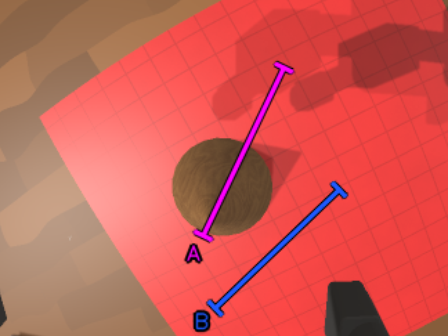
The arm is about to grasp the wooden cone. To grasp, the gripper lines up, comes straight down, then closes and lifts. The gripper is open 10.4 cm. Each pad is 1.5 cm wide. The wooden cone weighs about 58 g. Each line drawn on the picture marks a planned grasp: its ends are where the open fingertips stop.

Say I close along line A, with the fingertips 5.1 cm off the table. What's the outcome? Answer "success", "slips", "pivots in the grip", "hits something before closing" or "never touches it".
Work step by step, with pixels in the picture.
Open fingertips: (203, 235) and (283, 67)
Way in: clear.
The fingers overlap it by 2.3 cm from their tips.
Width at the pads: 2.2 cm
Once gripped, the pads press on it about 25° from head-on.
Weight: about 58 g
Center of mass: (219, 195), 0.1 cm horizontally from the middle of where it's gripped
The pads can hold that.
Answer: success
